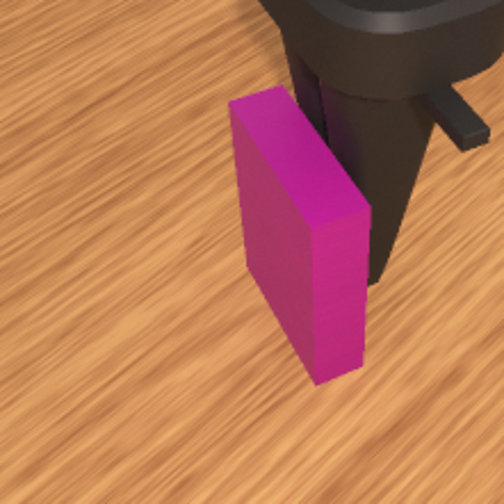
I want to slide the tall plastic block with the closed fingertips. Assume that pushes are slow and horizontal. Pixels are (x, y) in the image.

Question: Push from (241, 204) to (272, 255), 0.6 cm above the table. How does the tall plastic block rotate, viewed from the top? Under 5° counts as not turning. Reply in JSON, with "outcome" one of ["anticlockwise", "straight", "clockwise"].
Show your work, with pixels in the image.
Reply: In the image, it goes mostly down.
The center of mass is at (299, 241). Projected to the push's height, it's at (302, 306).
The push's line passes through the center of mass.
Pushing down, through the center of mass, slides it with almost no turn.
Answer: {"outcome": "straight"}
